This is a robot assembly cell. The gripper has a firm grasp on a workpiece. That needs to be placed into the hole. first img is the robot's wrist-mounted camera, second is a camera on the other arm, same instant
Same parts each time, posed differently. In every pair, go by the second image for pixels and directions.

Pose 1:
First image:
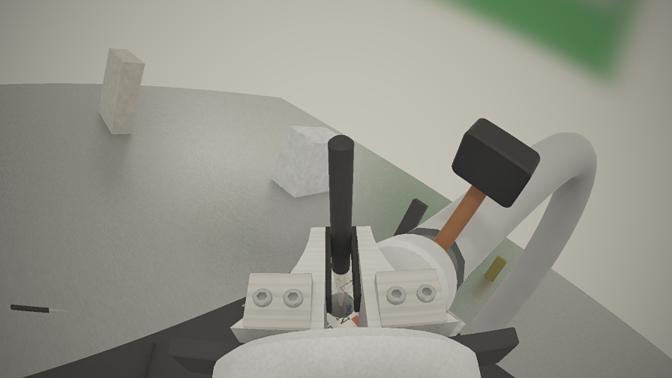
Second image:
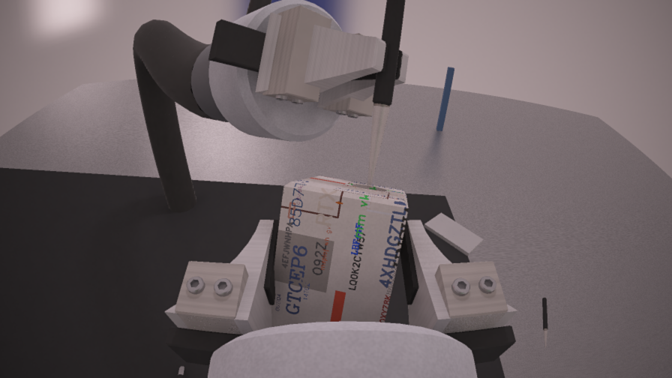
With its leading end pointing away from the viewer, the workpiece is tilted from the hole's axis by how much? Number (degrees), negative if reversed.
0

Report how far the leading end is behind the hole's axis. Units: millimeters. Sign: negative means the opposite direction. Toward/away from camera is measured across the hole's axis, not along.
0.0

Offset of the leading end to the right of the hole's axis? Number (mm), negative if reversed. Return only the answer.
0.0
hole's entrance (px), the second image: (368, 187)
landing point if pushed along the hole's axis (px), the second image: (368, 187)

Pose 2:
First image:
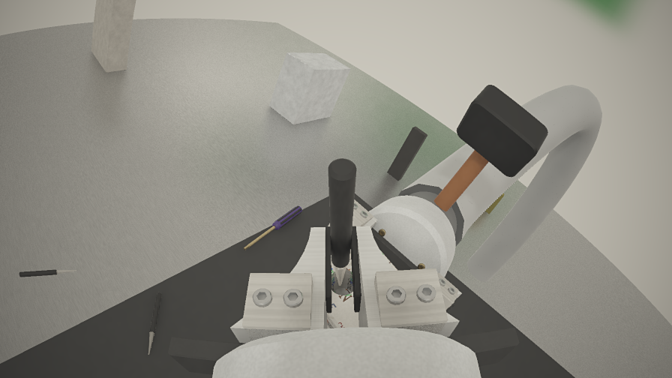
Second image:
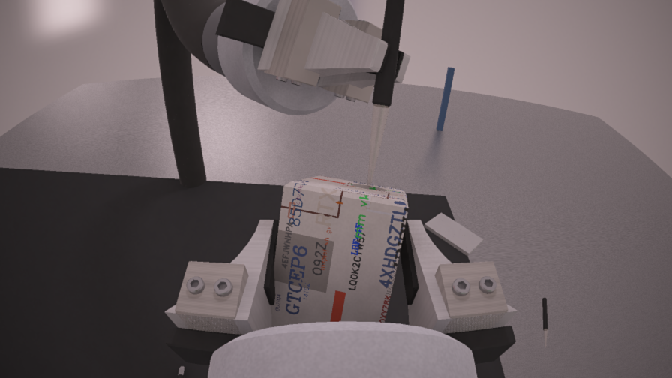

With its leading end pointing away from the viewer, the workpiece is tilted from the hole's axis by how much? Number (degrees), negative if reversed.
0

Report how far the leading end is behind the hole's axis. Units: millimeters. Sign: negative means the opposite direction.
2.1

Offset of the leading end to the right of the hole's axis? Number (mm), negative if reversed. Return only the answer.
-0.1
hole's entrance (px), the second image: (368, 187)
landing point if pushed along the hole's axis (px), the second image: (368, 186)

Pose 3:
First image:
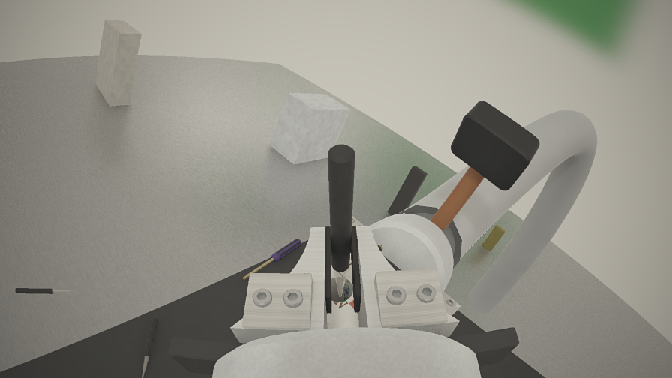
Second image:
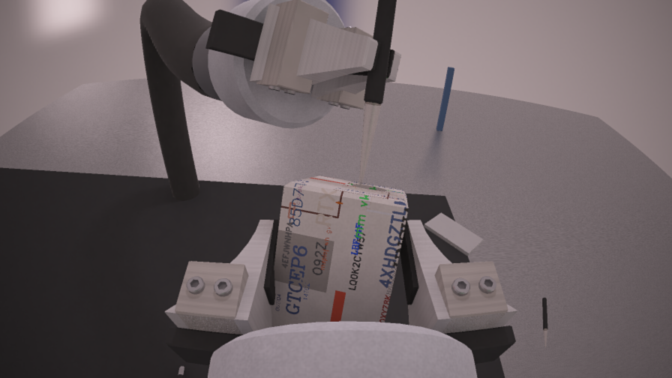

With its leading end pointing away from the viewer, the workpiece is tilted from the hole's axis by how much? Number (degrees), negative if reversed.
0

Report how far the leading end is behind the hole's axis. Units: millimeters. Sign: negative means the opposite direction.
2.1

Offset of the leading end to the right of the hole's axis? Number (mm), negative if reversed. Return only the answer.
-3.3
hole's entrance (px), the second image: (368, 187)
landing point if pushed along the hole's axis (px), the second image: (360, 185)

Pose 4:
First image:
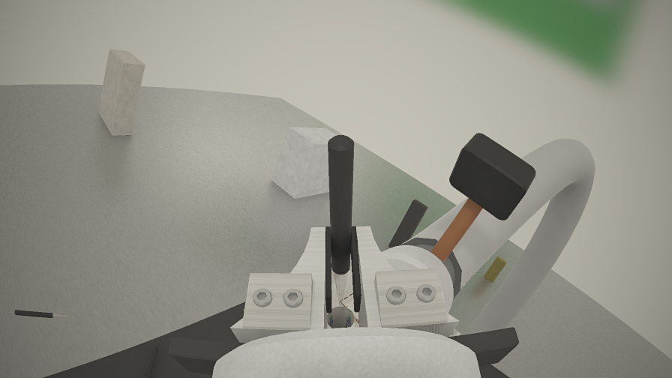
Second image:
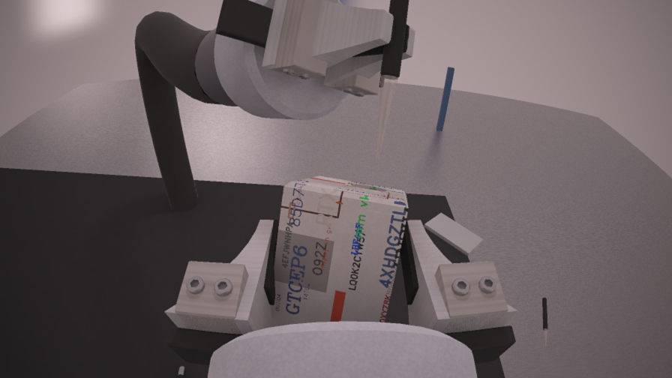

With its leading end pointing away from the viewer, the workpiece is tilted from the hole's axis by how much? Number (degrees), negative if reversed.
0

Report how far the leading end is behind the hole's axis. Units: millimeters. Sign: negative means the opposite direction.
-1.3

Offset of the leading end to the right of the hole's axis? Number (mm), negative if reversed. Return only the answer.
1.4
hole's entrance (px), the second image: (368, 187)
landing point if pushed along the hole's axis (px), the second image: (372, 188)
